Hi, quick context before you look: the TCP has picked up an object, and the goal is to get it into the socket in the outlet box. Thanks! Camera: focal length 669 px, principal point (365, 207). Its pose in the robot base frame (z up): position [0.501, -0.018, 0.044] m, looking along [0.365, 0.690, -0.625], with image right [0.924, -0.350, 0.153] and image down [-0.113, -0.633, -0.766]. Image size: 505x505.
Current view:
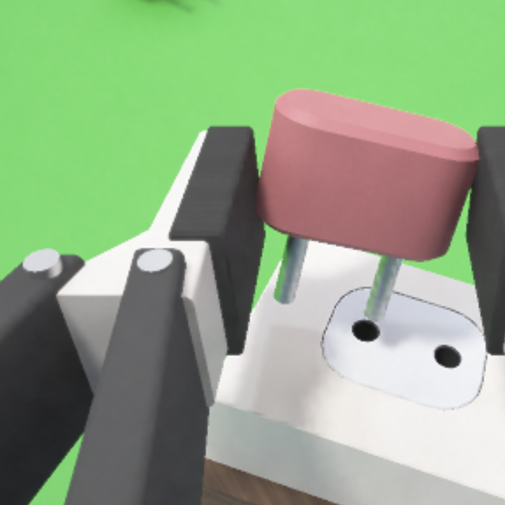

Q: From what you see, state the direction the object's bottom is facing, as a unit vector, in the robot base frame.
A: [-0.19, -0.19, -0.96]
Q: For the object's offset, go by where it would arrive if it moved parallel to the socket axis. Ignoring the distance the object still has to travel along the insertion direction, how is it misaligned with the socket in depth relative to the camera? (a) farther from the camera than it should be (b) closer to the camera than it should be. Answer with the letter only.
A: b
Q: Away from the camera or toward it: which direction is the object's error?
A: Toward the camera.
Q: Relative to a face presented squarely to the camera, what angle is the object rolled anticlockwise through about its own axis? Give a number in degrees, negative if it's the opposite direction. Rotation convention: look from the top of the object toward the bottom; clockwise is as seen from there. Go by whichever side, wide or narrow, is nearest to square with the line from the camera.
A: 9
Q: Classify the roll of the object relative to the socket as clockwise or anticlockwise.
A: Anticlockwise
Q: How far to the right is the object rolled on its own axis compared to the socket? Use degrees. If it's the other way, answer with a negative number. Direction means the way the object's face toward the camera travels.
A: 15
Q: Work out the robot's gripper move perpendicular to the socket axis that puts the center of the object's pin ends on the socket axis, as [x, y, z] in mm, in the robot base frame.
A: [18.4, -4.2, 0.0]
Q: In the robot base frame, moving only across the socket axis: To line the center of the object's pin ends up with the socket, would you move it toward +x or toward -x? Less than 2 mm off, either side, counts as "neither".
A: +x
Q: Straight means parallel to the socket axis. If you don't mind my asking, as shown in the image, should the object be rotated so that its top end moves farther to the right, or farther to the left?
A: Its top end should move 3° farther to the left.
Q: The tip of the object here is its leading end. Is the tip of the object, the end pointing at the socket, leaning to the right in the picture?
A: No
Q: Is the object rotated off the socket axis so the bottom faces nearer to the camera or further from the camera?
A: Nearer
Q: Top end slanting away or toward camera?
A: away
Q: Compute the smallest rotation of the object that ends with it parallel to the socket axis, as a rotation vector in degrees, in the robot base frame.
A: [11, -11, 0]
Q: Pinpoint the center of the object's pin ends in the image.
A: (328, 308)
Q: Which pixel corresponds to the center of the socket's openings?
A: (406, 343)
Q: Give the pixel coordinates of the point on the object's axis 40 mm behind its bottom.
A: (379, 128)
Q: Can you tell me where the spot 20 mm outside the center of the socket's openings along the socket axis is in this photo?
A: (425, 281)
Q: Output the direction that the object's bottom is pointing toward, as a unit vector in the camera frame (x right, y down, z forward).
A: [-0.25, 0.88, 0.40]
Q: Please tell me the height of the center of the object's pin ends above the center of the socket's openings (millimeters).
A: 11.7 mm
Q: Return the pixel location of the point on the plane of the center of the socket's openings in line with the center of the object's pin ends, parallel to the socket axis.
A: (322, 344)
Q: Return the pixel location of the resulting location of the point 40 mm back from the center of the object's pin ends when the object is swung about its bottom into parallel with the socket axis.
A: (356, 149)
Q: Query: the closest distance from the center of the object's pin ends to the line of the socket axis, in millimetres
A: 18.9 mm
